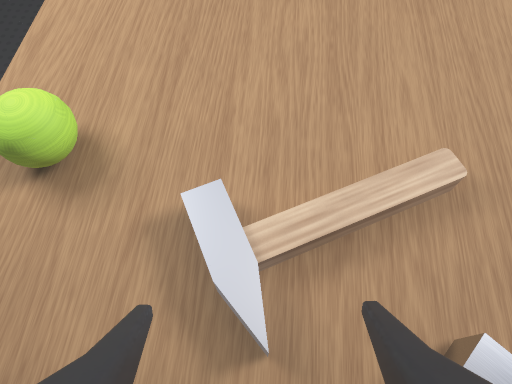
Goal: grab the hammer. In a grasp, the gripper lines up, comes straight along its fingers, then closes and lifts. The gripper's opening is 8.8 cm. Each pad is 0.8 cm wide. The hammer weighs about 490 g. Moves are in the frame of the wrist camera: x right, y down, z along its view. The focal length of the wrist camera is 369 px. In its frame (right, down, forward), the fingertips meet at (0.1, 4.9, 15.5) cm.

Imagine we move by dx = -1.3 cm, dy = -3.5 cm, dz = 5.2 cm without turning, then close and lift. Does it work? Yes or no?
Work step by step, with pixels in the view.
Open fingertips: (156, 219) and (312, 216)
Their height above the table: 3.7 cm
Way in: clear.
Between the pads: nothing. They close 1.0 cm to the side of it.
Answer: No

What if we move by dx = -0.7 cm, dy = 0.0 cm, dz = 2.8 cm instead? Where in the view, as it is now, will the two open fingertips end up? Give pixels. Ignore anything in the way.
(154, 292) and (332, 289)

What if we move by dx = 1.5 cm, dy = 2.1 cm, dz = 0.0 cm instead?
(188, 361) and (398, 357)

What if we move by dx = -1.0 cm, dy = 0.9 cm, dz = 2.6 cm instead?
(146, 312) and (325, 309)

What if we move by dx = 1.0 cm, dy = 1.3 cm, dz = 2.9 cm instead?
(189, 317) and (365, 314)
